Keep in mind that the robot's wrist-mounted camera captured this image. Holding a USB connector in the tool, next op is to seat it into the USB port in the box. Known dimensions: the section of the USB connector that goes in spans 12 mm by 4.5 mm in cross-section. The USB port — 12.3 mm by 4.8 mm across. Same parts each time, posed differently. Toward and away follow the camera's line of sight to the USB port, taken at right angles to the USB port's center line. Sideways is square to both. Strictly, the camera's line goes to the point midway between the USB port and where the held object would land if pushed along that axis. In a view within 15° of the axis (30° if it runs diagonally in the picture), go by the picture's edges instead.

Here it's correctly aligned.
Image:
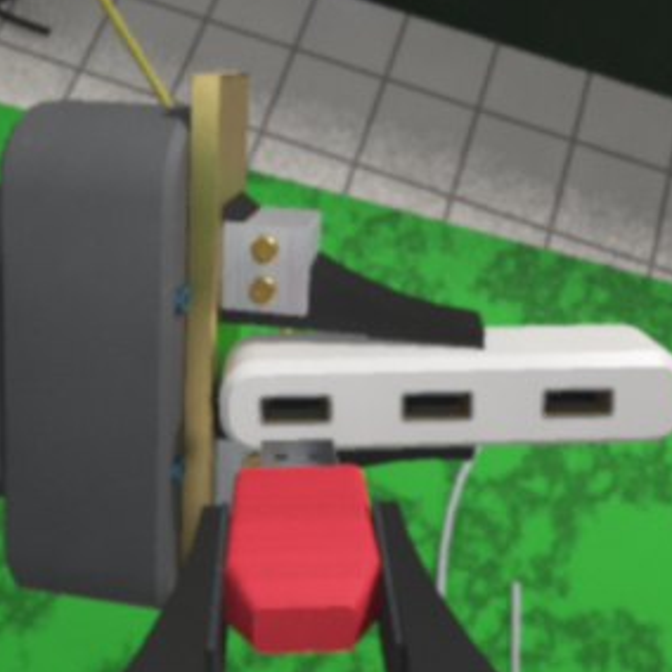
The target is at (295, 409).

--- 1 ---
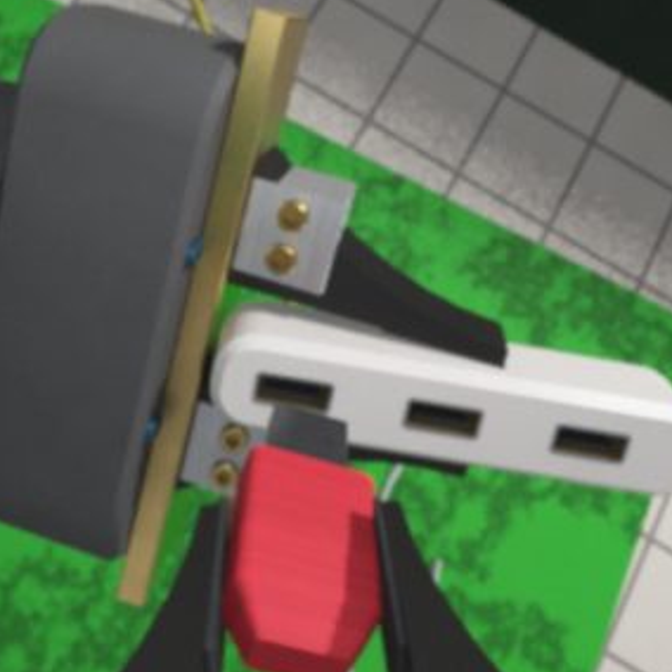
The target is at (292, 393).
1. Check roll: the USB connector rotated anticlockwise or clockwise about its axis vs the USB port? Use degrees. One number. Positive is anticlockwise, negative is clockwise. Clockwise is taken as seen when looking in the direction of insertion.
-8
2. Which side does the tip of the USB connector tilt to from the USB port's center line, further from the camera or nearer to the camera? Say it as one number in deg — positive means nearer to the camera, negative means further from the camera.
+11
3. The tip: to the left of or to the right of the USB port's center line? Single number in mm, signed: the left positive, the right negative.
-2.4
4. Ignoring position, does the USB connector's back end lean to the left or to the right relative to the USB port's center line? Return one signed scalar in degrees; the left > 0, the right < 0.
+2
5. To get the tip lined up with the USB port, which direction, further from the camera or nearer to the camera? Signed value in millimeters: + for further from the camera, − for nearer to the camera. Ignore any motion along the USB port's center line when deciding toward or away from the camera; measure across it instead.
-1.1
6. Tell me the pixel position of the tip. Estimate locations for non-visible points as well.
(307, 421)
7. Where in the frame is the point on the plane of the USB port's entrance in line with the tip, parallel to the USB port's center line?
(307, 399)

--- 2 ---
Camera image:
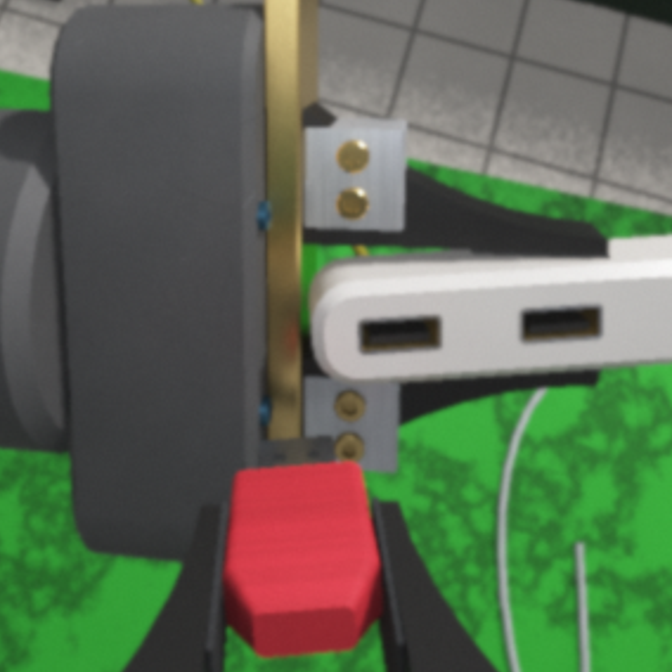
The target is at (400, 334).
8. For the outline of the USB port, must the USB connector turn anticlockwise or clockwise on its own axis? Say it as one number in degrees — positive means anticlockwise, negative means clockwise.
-1
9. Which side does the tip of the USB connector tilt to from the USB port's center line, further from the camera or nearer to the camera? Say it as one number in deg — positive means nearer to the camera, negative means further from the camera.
0
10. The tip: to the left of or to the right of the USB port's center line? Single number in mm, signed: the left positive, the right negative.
+19.9
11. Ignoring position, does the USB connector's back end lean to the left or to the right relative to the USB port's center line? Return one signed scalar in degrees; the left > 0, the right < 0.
0
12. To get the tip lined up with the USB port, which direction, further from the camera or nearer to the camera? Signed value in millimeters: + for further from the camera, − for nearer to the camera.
-15.7
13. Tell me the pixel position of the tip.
(296, 449)
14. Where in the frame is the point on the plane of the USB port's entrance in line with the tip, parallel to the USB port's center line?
(296, 447)

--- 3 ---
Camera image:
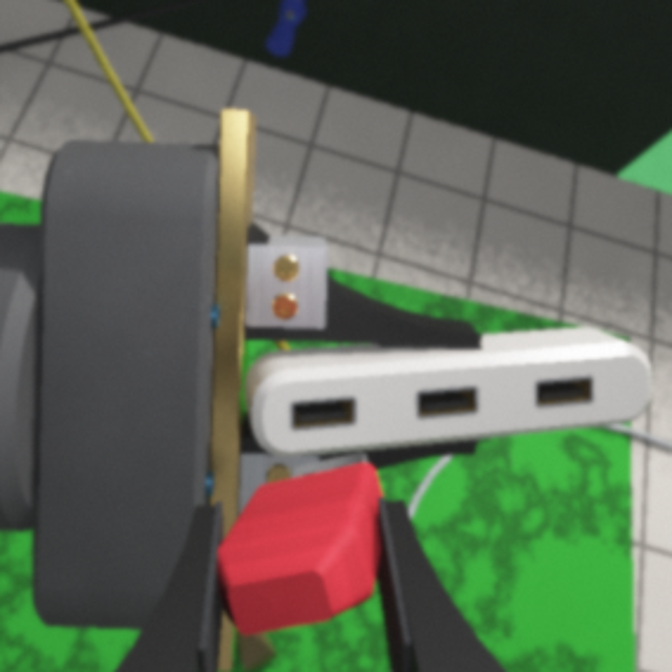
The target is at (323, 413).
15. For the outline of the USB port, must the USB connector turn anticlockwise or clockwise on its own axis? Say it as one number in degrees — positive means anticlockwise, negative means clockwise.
-15
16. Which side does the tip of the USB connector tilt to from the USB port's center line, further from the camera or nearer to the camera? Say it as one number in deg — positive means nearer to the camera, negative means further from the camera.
-13
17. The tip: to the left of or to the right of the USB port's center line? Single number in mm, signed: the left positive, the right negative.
+3.5
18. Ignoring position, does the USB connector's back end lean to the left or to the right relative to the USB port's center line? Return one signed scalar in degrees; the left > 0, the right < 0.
+18
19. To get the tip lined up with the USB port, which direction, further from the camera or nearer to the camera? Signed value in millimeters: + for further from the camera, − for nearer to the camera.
+1.9
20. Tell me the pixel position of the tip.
(333, 472)
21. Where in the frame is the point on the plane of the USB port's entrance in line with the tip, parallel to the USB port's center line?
(304, 414)

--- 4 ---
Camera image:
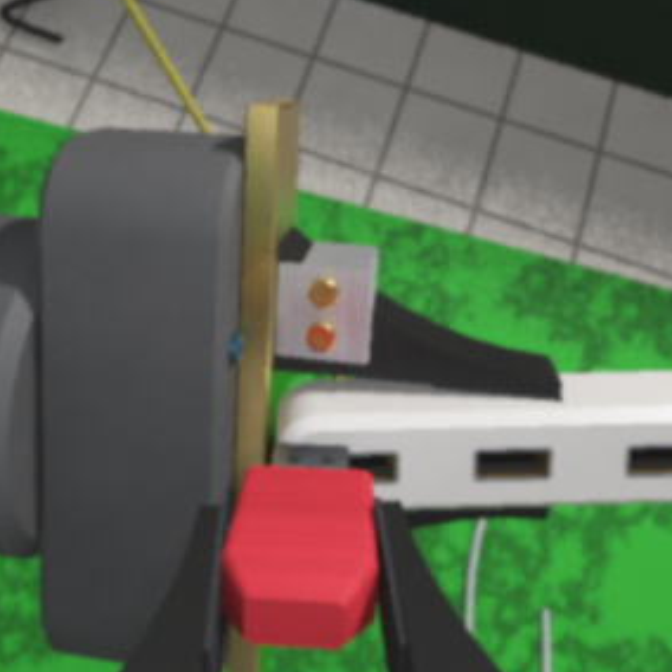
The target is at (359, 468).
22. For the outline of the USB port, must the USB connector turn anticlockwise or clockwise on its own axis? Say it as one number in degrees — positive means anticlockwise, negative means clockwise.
+1
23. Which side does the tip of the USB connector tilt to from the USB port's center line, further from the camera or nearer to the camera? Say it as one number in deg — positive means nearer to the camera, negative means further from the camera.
-3
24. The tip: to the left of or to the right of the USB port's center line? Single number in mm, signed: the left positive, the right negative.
+7.5
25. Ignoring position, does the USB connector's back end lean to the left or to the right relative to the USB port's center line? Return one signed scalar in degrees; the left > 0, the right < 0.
+5
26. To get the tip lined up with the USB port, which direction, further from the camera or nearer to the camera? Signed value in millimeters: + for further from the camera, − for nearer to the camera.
+5.1
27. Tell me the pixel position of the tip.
(312, 456)
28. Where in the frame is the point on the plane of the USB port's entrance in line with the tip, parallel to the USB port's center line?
(311, 446)

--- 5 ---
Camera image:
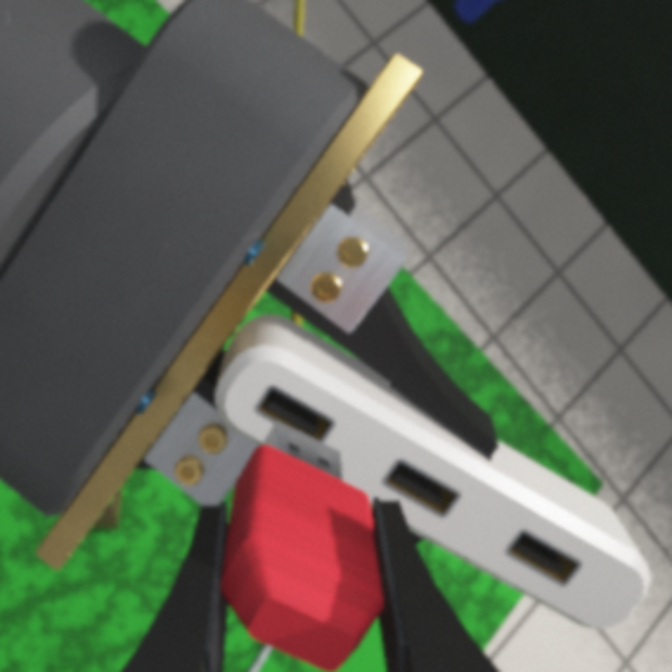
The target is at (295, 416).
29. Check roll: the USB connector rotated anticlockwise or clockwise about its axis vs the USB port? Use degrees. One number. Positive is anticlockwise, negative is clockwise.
+4
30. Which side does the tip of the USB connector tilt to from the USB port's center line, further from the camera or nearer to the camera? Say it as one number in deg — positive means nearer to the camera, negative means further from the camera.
0
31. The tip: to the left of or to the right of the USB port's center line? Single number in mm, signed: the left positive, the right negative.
-1.3
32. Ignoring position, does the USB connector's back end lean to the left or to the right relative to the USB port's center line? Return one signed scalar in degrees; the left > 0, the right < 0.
0
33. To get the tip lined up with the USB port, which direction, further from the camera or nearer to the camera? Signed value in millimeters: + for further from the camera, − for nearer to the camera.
-1.4
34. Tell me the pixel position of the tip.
(302, 446)
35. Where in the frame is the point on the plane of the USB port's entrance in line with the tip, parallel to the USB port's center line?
(302, 424)

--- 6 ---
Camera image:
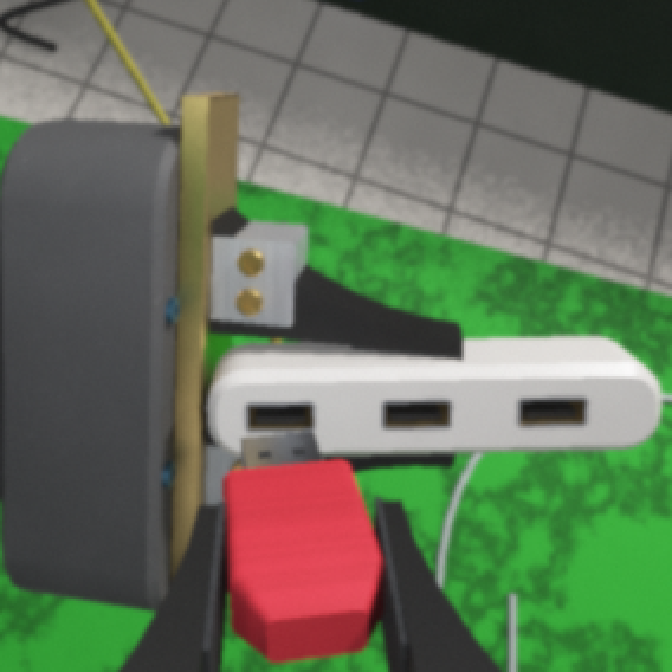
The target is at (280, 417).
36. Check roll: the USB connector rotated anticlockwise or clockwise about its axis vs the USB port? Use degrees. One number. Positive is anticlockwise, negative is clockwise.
0
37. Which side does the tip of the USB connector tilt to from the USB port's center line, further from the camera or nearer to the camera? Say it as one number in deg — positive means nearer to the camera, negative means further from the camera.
+4
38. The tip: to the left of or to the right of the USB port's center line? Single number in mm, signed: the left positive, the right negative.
+0.3
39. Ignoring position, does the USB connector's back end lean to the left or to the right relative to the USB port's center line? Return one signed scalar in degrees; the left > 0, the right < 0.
-8
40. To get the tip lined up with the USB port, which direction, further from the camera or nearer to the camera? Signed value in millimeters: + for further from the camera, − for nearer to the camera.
+4.9
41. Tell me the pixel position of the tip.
(277, 446)
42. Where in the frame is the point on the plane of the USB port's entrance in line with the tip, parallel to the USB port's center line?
(279, 392)

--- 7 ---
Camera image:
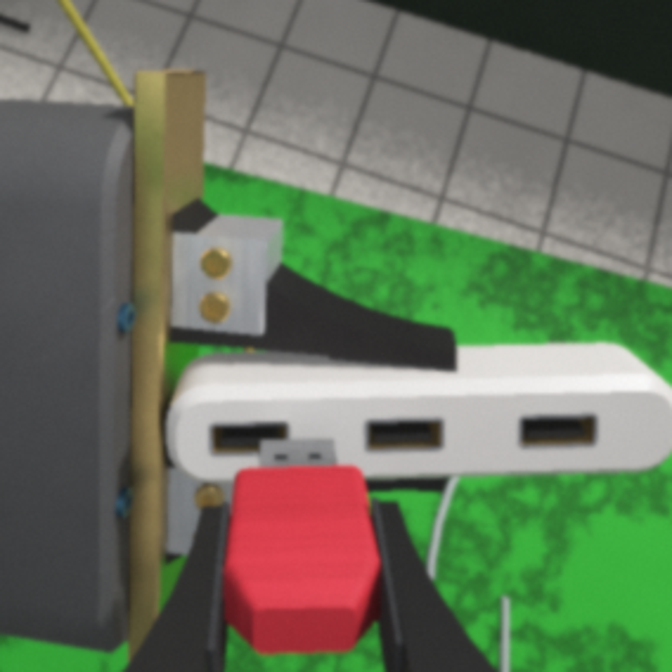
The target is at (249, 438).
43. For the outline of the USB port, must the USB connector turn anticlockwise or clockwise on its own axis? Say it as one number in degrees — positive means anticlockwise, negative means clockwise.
0
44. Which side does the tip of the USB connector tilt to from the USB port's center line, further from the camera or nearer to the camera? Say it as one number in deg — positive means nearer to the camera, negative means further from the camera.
0
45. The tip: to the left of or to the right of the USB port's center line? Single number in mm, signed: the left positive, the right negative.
-8.0
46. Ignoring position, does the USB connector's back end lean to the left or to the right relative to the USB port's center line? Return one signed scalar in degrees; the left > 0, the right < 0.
0
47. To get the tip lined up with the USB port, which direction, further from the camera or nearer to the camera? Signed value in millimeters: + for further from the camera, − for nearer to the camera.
-0.3
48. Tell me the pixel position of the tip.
(297, 451)
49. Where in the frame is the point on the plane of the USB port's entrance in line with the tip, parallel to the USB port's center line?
(297, 441)
